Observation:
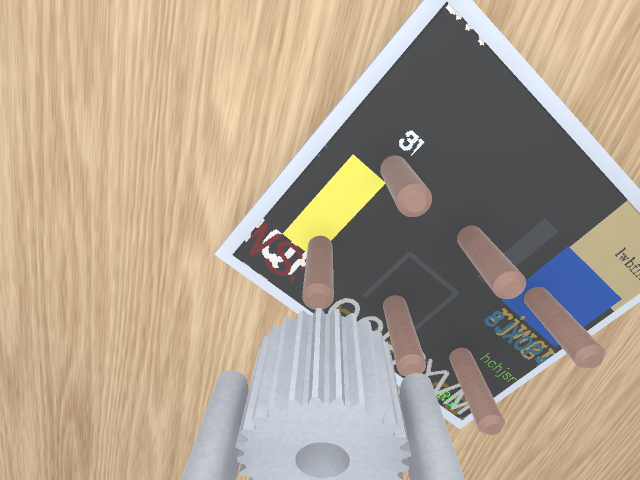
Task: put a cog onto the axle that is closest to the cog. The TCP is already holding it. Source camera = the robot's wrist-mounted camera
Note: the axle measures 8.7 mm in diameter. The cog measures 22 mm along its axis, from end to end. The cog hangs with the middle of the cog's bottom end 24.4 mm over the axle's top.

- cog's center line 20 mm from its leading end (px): (322, 447)
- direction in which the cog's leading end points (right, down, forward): [0.02, -0.44, 0.90]
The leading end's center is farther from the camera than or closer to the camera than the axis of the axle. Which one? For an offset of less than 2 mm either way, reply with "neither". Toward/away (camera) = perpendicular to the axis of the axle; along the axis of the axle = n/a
neither
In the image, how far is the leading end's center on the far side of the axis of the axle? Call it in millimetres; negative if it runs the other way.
0.2
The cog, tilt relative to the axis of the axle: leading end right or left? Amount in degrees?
0°
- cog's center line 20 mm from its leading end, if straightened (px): (323, 444)
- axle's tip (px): (317, 300)
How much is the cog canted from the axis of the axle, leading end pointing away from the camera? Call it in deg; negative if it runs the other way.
-2
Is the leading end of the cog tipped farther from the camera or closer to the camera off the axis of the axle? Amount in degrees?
closer, 2°
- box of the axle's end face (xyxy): [308, 292, 326, 308]
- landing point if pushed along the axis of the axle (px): (325, 301)
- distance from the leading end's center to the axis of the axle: 2.0 mm
